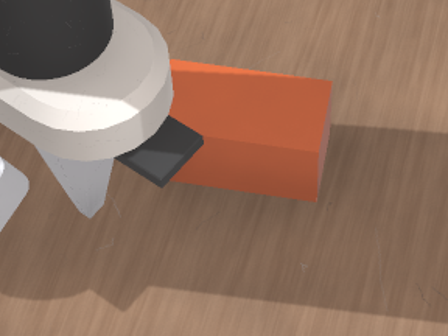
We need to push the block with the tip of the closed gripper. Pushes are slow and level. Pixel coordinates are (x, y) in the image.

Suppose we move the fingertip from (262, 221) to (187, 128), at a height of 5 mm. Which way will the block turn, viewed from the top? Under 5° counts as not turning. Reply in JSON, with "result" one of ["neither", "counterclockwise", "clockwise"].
{"result": "clockwise"}
